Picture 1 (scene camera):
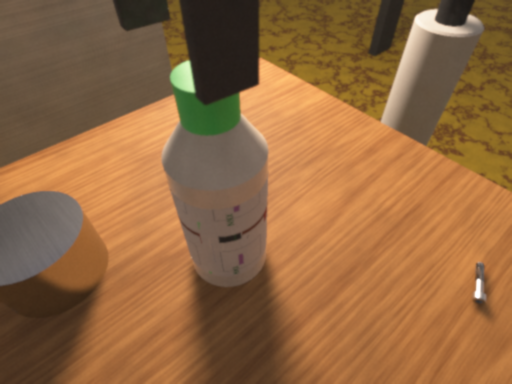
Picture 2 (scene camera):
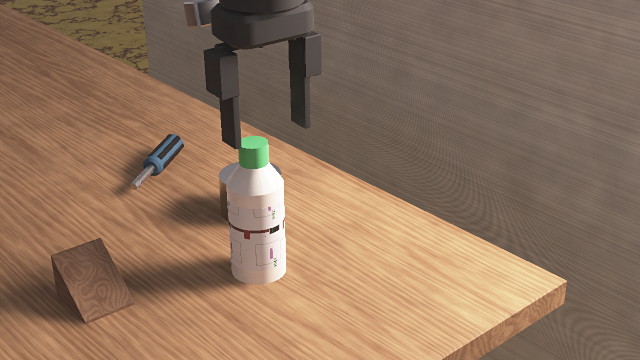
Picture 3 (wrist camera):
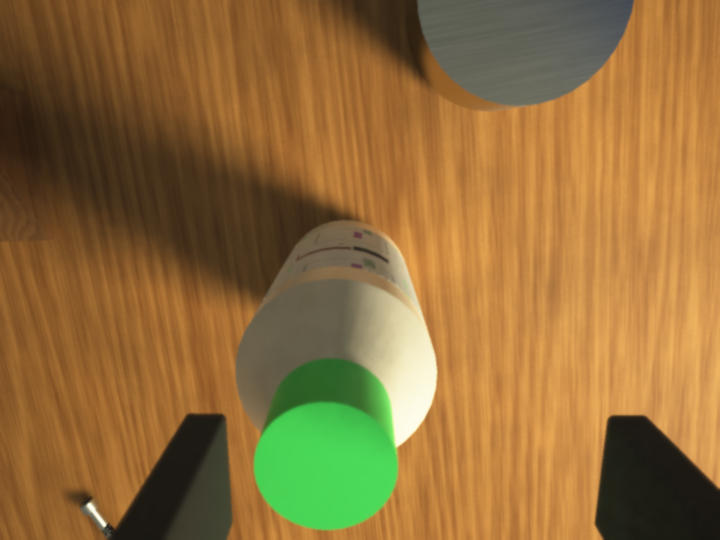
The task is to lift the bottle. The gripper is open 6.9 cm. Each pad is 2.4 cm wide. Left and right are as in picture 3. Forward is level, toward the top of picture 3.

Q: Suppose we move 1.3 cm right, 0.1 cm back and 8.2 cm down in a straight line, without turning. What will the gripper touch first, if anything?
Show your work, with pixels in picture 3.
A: Path of the gripper's tip: (414, 469) to (431, 327)
Height above the table: 14.2 cm to 6.0 cm
After 2.4 cm, a finger hits the bottle at (270, 419).
Answer: The bottle
